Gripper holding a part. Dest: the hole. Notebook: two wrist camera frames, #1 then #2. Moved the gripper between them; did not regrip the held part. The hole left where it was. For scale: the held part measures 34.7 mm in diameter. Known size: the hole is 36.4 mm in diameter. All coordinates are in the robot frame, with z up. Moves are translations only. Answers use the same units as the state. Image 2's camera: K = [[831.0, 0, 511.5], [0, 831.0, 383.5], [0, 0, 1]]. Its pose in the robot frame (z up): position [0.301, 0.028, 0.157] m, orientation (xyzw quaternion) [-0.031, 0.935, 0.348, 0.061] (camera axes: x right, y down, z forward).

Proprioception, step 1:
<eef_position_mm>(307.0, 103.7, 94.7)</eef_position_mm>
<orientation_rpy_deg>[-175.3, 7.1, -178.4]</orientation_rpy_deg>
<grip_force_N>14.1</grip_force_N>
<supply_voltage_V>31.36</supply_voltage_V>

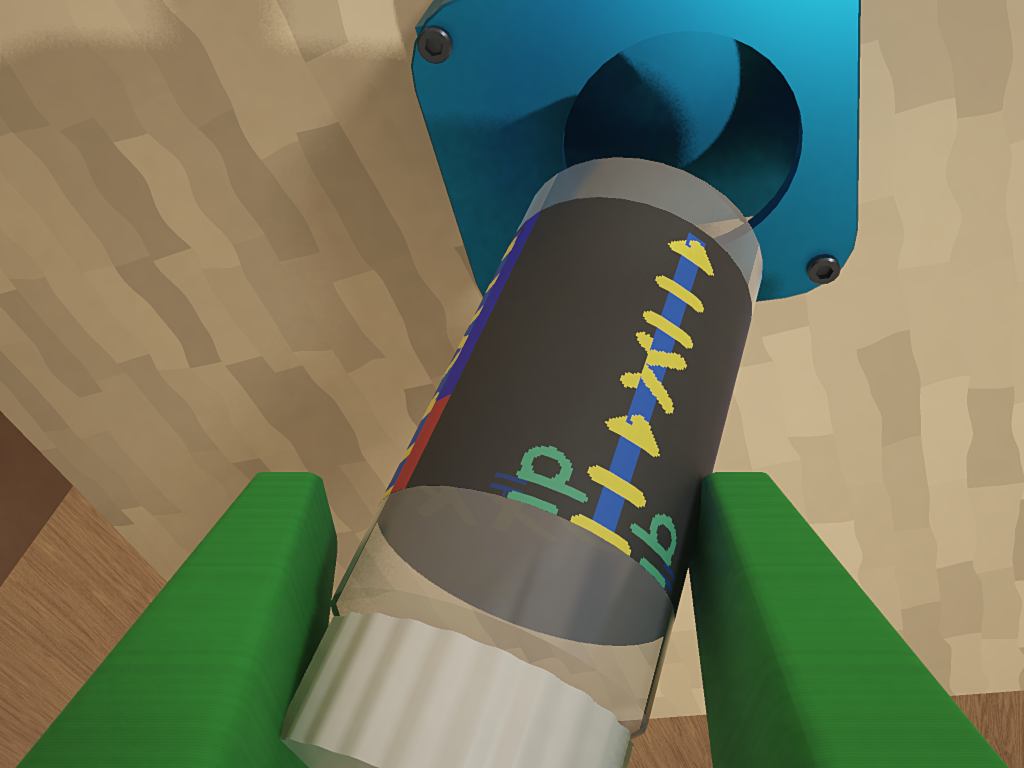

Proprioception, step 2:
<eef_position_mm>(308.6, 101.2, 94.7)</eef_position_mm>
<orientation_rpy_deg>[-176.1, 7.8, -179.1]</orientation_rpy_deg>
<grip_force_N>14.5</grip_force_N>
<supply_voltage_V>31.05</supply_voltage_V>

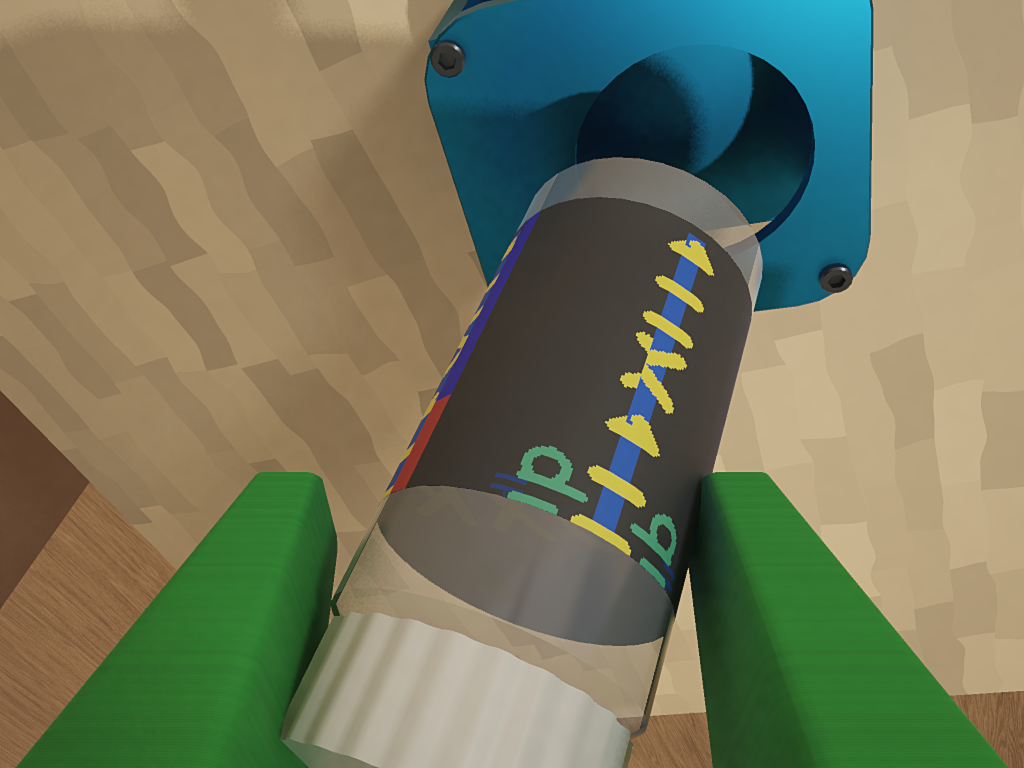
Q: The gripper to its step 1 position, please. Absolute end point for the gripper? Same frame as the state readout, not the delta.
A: (307.0, 103.7, 94.7)
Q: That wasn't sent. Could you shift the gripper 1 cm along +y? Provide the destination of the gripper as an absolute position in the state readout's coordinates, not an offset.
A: (308.6, 111.2, 94.7)
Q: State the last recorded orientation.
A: [-176.1, 7.8, -179.1]
